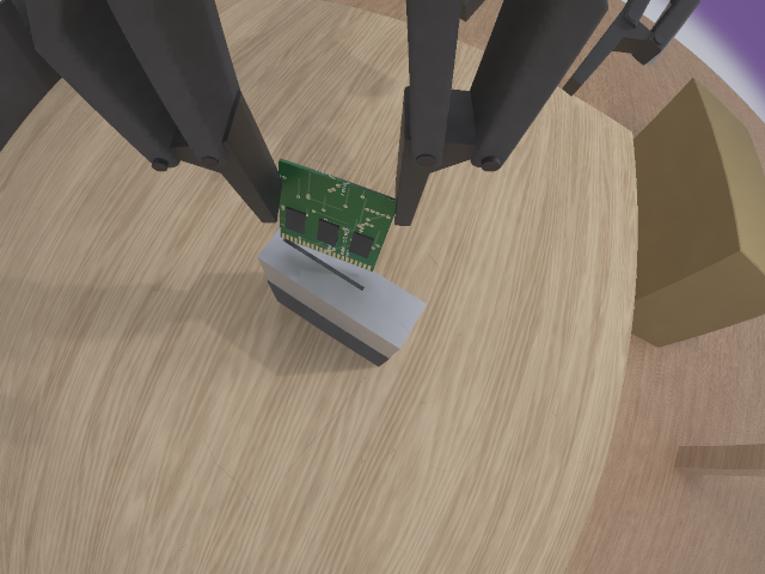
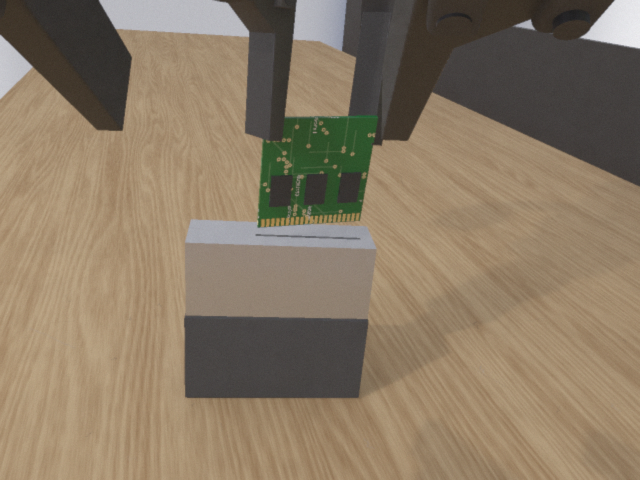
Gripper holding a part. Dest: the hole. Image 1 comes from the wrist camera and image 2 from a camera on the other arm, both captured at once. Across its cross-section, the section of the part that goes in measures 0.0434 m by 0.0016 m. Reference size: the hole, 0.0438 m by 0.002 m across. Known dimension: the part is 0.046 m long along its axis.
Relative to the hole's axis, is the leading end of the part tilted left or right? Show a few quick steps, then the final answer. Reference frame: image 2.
Leading end at (309, 223)
30 mm back along its center line: (317, 157)
If it were straight, that would be at (315, 152)
The difference has a component of 2.7 px right
At about 2.61 px/mm, that's 2.7 / 2.61 = 1.0 mm
Its top leans asin(1.0 / 30) = 2° that way, so its leading end points left
Answer: left

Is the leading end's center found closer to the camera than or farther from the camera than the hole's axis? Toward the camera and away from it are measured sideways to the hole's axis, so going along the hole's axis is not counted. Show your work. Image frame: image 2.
Image 2: leading end at (309, 223), hole at (308, 236)
Image 1: leading end at (326, 252), hole at (322, 263)
Let g be the gap along the axis, d the offset away from image 2's camera, and s the offset to the right in image 2
s ≈ 0.0 mm
In image 2 it looks 5.5 mm out along the axis: 0.92 g + 0.4 d = 5.5
In image 1 it looks 4.5 mm out along the axis: 0.37 g - 0.67 d + 0.64 s = 4.5
Solving: g = 7.2 mm, d = -2.8 mm
Answer: closer

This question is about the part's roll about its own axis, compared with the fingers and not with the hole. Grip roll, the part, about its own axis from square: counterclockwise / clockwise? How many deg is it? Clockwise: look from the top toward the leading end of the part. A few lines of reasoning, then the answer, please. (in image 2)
Across its leading end, its midline runs from (257, 227) to (358, 220)
Square in the fingers, that would run from (262, 234) to (352, 213)
So it's rolled about 16° clockwise
Answer: 16 deg clockwise

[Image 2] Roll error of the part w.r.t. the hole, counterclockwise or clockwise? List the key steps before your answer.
Across its leading end, its midline runs from (257, 227) to (358, 220)
Matched to the hole, that would run from (256, 220) to (361, 226)
So it's rolled about 12° counterclockwise
Answer: counterclockwise

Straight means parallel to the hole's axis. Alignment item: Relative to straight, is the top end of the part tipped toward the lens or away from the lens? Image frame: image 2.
The top end is tipped 10° toward the lens.
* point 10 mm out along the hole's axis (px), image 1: (322, 254)
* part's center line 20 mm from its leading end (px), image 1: (330, 225)
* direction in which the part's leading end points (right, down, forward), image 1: [-0.20, 0.46, 0.87]
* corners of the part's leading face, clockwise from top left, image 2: (257, 225), (358, 219), (359, 221), (258, 228)
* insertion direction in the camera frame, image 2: [-0.08, 0.92, 0.39]
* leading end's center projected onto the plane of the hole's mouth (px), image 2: (308, 239)
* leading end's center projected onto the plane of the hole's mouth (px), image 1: (326, 259)

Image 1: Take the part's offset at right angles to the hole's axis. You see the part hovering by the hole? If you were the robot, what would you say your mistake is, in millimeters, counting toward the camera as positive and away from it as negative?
-2.0 mm

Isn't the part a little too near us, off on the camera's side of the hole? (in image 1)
No
